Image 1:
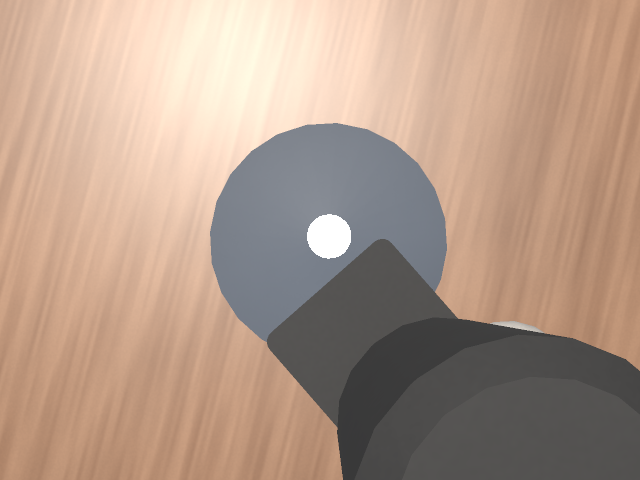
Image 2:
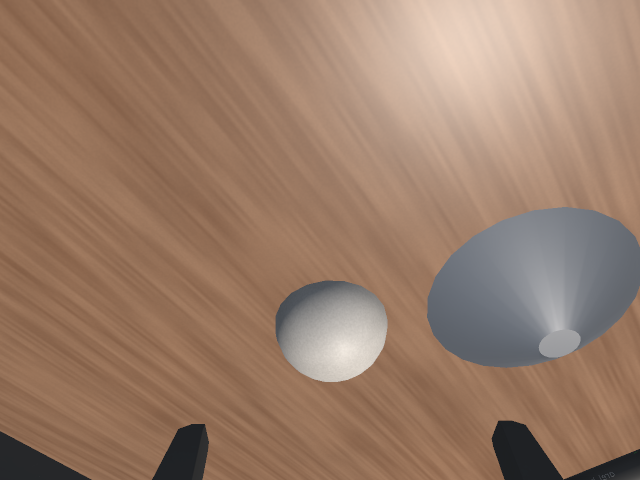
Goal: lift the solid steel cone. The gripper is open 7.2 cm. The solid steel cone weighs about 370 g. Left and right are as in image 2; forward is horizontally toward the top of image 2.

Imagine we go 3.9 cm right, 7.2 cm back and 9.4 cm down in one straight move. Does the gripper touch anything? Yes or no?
Yes
